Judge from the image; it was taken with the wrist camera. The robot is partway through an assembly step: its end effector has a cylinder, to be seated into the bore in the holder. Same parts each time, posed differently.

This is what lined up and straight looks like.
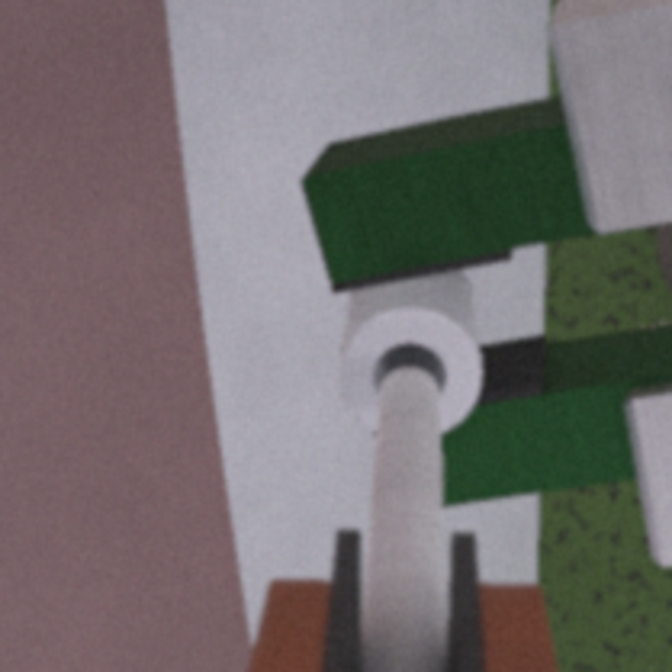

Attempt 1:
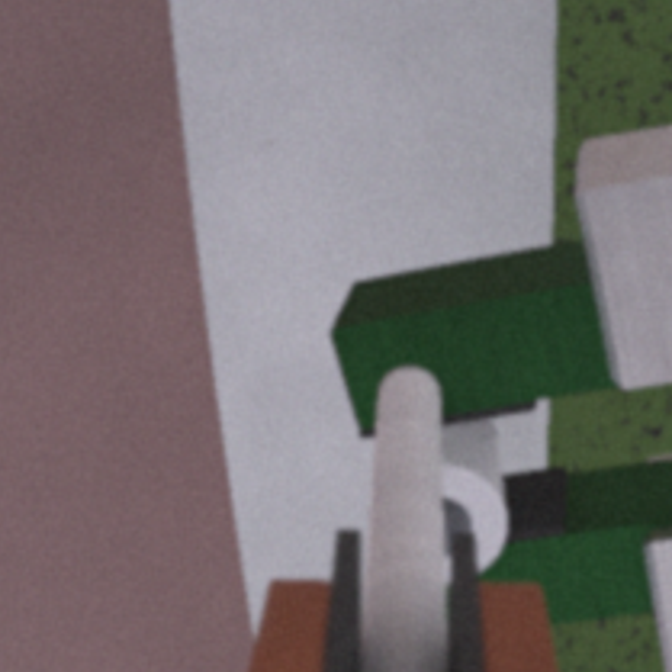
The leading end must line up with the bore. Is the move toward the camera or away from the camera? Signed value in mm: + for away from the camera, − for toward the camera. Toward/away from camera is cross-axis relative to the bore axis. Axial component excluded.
16.3
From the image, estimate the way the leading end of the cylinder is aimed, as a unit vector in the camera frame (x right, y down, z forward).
[-0.03, -0.53, 0.85]
